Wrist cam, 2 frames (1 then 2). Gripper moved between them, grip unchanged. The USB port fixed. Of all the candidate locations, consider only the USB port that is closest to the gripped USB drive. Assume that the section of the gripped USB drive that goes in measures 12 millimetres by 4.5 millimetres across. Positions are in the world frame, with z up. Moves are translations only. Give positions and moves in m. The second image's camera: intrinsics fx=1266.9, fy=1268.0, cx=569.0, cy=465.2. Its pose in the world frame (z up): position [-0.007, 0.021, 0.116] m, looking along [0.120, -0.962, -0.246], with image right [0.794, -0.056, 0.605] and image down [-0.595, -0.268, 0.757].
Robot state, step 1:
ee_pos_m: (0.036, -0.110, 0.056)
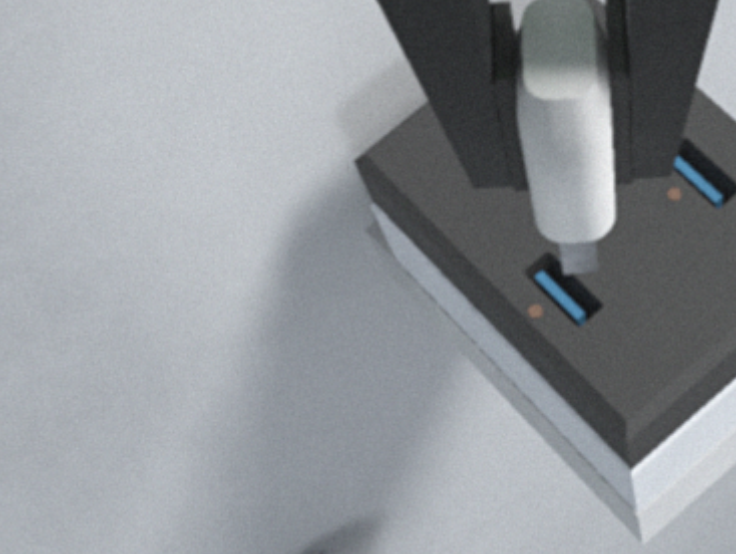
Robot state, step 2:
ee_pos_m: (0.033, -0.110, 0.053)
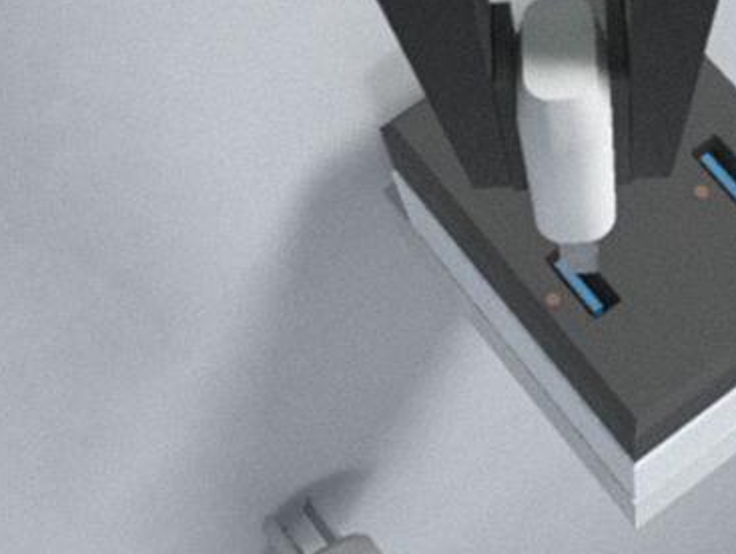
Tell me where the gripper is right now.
(0.033, -0.110, 0.053)
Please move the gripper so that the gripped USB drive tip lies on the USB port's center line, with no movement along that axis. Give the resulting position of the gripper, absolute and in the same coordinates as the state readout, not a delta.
(0.035, -0.110, 0.049)
